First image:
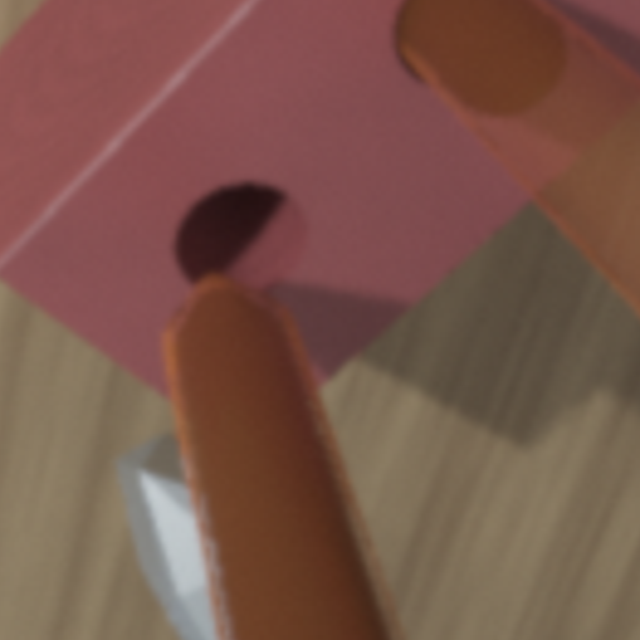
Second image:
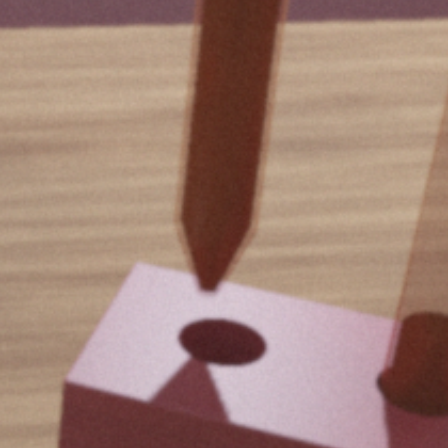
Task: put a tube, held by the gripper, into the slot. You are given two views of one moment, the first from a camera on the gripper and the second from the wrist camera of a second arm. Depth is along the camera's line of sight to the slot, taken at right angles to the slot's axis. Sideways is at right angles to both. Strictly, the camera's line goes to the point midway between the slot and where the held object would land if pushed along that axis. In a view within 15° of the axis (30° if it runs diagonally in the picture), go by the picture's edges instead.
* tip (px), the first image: (215, 287)
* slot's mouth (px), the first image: (241, 241)
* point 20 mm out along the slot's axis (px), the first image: (285, 327)
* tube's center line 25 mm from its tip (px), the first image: (245, 401)
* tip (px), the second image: (207, 292)
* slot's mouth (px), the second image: (222, 341)
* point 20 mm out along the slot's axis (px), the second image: (237, 246)
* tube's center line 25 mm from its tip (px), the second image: (222, 162)
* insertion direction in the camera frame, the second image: [-0.05, 0.83, 0.56]
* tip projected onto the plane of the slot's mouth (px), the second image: (202, 329)
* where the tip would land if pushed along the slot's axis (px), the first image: (200, 255)
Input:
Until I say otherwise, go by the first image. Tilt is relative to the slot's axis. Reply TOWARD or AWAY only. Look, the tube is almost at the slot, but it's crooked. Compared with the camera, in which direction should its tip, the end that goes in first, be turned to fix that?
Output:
TOWARD
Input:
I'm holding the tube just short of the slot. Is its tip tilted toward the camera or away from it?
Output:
Away from the camera.
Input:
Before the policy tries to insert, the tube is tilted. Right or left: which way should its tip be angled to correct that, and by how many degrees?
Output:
Left, 4 degrees
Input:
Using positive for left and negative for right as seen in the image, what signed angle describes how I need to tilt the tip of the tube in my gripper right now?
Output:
4°
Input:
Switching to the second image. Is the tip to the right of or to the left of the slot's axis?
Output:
left
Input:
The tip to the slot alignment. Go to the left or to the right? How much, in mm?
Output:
4.0 mm right
